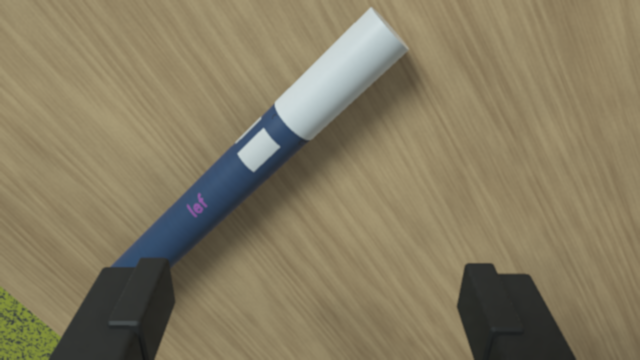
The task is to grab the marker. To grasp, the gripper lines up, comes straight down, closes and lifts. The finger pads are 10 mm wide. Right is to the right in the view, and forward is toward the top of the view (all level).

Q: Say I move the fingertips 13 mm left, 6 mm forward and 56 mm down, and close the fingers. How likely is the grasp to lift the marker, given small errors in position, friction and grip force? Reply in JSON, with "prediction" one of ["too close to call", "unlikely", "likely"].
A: {"prediction": "unlikely"}

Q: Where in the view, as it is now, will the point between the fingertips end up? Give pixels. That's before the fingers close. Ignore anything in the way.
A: (276, 146)

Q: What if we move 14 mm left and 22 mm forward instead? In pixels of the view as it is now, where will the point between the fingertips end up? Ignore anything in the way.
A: (243, 193)

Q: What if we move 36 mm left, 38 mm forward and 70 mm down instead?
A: (200, 30)

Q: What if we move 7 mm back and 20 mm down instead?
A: (317, 251)
